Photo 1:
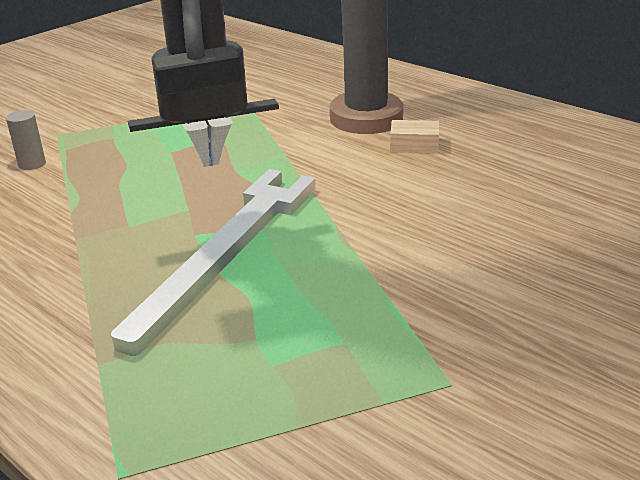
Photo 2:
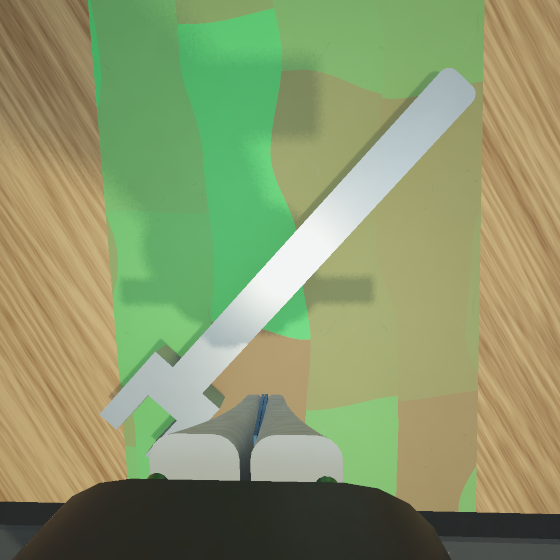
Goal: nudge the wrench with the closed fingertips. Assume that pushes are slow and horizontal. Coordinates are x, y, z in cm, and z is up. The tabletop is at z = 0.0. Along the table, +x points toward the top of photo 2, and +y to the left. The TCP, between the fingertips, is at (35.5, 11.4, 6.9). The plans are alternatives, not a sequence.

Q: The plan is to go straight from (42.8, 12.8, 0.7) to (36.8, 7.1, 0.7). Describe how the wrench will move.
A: It slides, and turns clockwise by about 30° (seen from above).

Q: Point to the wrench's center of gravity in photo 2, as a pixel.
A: (270, 289)

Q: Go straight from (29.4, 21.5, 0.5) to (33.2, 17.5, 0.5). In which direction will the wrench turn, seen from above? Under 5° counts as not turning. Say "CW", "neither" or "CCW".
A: neither
